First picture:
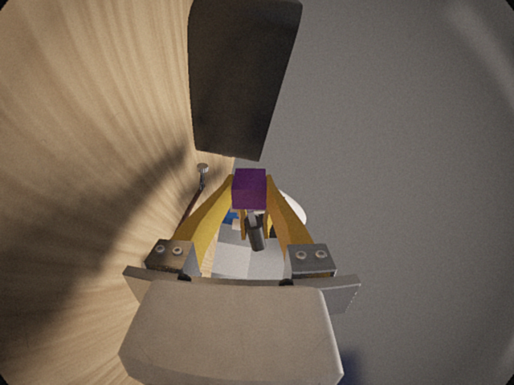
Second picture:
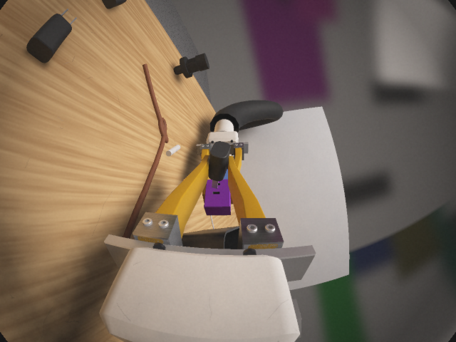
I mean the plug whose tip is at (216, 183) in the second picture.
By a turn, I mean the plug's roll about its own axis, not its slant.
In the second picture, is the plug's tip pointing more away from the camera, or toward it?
away
